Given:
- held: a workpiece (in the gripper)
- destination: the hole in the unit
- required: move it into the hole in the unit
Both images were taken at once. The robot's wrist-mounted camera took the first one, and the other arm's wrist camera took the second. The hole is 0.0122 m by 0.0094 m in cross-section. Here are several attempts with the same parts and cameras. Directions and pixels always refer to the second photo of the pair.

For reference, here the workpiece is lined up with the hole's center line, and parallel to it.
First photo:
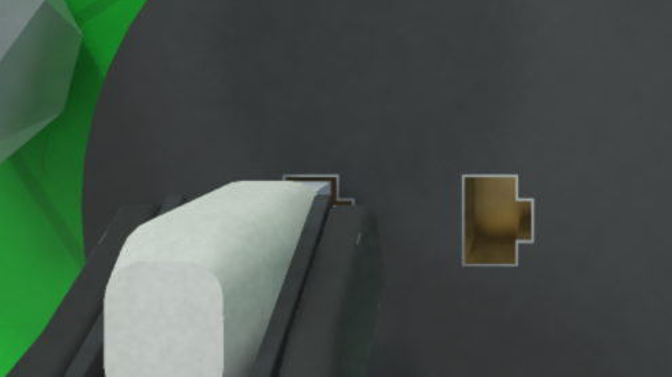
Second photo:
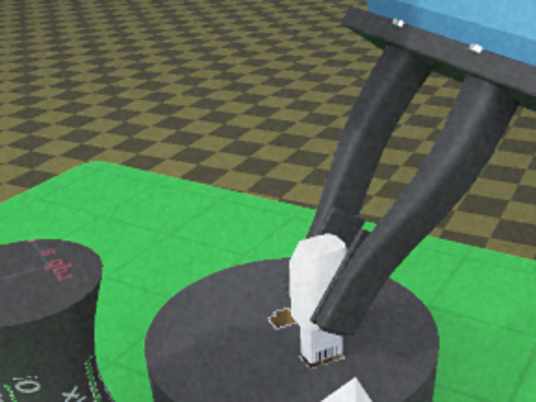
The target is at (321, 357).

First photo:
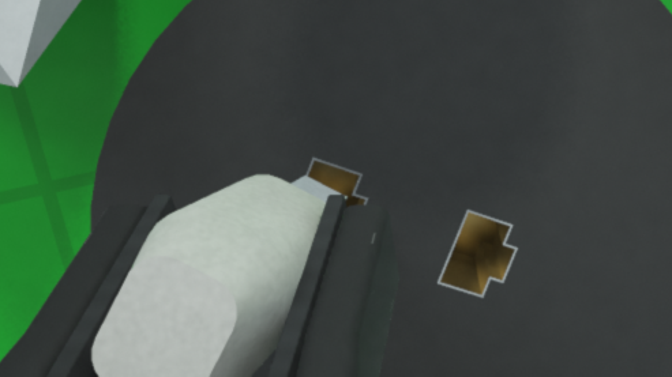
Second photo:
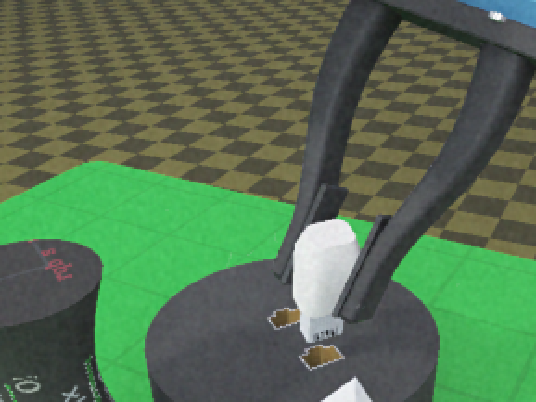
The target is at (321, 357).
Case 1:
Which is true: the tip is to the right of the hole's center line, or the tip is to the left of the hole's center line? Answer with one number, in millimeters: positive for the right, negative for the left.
-0.2
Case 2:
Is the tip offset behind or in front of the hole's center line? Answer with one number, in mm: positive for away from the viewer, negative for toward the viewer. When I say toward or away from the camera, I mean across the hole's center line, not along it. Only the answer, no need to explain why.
-1.4
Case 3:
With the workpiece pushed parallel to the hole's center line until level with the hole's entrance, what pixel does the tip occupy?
(321, 359)

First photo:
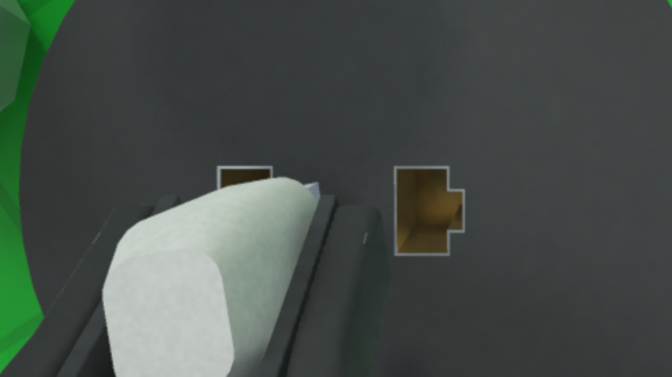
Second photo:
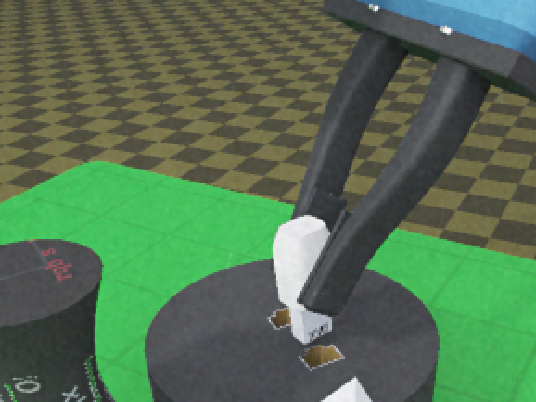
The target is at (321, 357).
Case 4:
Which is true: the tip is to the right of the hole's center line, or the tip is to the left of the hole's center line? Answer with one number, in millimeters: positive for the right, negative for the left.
-2.9
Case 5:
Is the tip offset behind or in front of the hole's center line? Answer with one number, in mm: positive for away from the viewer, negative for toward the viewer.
8.7
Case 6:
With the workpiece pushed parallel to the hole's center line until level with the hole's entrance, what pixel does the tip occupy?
(312, 341)

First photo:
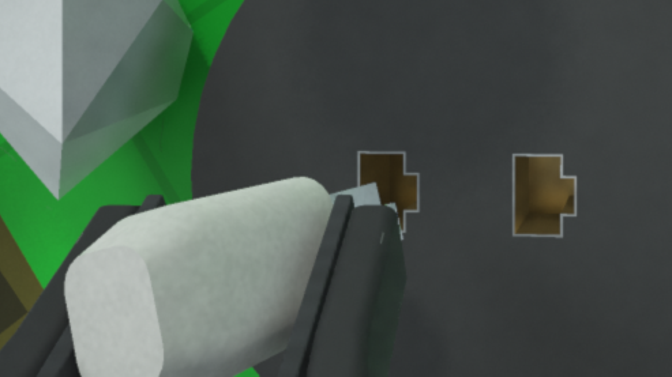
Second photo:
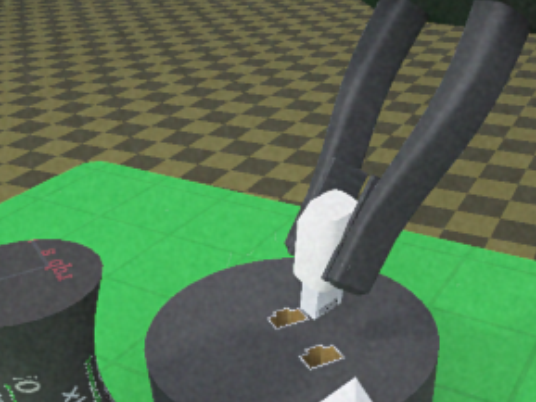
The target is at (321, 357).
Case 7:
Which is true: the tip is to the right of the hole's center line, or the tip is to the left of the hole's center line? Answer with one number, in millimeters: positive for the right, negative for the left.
-0.3
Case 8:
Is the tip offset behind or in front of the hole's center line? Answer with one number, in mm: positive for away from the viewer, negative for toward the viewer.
4.1
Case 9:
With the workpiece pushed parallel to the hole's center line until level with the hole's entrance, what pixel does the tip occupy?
(320, 349)

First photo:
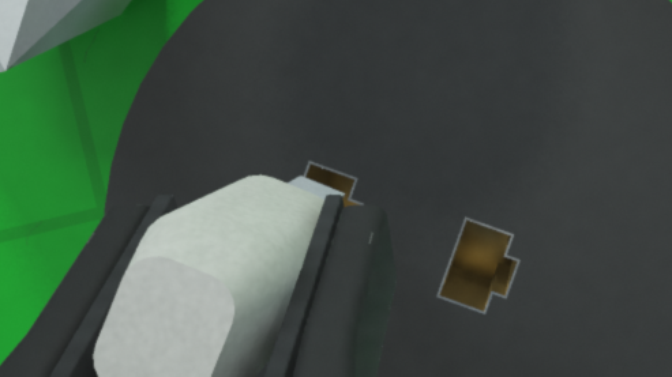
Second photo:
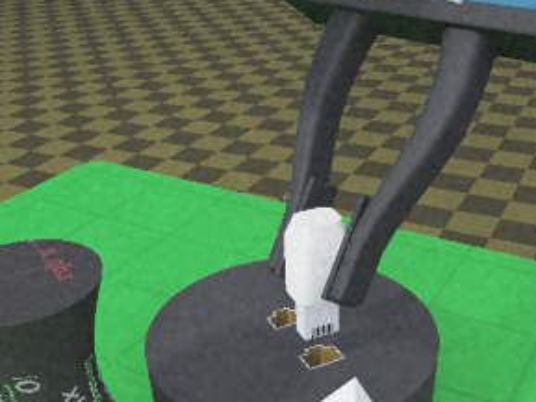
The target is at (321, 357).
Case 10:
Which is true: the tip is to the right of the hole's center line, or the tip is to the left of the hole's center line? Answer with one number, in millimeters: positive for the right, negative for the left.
-1.3
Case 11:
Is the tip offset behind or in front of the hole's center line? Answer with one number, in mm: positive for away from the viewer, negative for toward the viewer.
0.7
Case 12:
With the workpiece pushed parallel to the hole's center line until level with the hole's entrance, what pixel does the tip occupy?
(317, 355)
